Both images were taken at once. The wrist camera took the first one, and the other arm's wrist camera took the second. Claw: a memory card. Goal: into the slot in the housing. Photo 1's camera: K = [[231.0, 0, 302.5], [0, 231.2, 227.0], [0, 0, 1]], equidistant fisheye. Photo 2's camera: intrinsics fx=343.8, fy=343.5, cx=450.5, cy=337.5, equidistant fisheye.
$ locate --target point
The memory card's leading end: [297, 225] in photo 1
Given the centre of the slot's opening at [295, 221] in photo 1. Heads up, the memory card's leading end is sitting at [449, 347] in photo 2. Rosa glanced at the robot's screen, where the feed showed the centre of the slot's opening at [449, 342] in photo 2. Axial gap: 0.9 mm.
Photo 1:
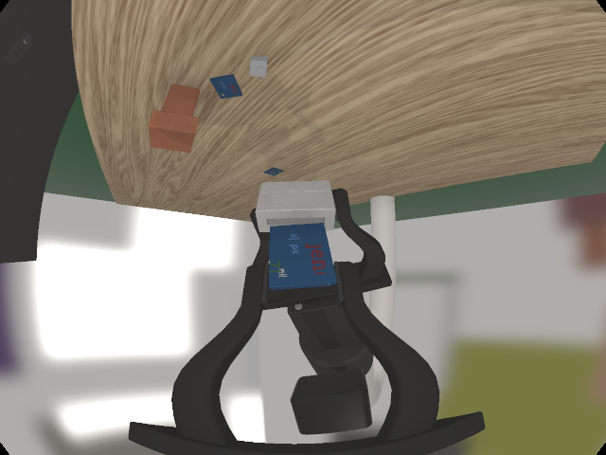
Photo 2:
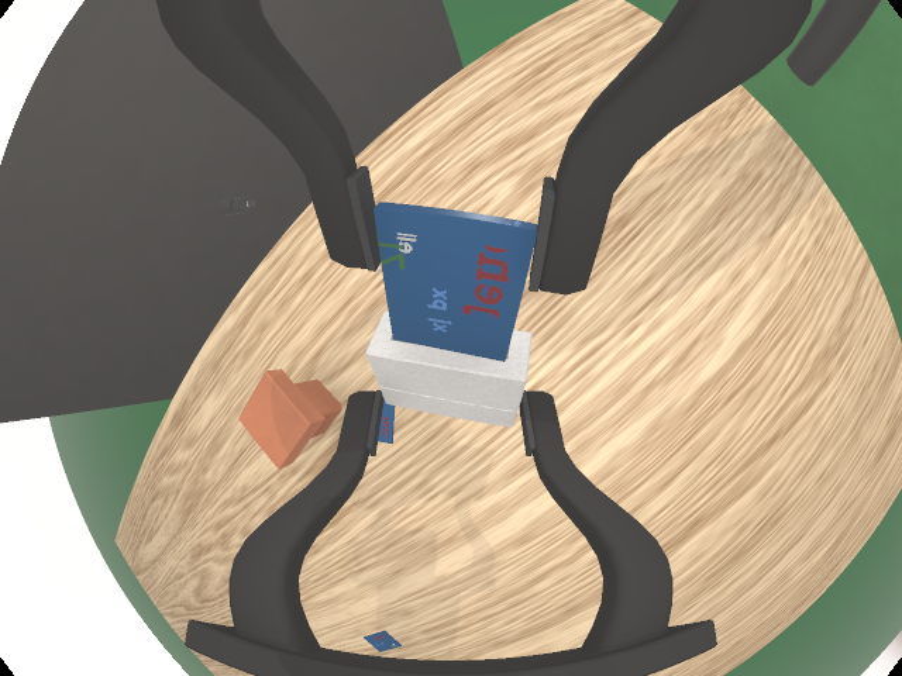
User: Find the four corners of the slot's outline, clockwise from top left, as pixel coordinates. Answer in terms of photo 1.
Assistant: [266, 218], [325, 217], [324, 223], [267, 225]
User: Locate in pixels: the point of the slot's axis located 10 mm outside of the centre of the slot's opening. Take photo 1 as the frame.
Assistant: [295, 237]
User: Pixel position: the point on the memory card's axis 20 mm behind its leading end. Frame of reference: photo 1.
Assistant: [300, 260]
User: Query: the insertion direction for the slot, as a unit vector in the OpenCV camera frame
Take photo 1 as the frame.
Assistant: [-0.02, -0.68, 0.73]
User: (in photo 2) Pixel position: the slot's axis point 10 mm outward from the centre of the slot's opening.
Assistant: [447, 310]
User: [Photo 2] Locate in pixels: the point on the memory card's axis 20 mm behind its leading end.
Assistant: [451, 275]
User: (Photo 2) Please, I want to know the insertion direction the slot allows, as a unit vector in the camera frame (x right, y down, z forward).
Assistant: [0.04, 0.62, 0.78]
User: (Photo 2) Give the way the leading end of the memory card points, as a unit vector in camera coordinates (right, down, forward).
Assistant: [-0.03, 0.62, 0.79]
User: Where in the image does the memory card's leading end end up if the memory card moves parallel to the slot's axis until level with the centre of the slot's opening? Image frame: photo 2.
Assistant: [449, 349]
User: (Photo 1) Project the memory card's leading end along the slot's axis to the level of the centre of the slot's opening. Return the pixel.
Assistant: [297, 224]
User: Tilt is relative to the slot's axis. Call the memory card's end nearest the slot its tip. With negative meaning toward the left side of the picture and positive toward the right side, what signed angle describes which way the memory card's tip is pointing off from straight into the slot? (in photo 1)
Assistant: -4°
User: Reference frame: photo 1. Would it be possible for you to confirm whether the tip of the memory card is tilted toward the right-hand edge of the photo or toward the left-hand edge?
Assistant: It is tilted toward the left-hand edge.
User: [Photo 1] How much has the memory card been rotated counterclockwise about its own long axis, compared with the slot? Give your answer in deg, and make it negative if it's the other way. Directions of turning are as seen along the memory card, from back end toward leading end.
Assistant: 0
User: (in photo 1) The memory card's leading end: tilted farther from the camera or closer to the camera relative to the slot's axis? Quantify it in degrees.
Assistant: 0 deg
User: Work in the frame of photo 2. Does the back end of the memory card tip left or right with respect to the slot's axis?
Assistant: Right
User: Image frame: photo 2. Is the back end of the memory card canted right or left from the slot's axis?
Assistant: Right
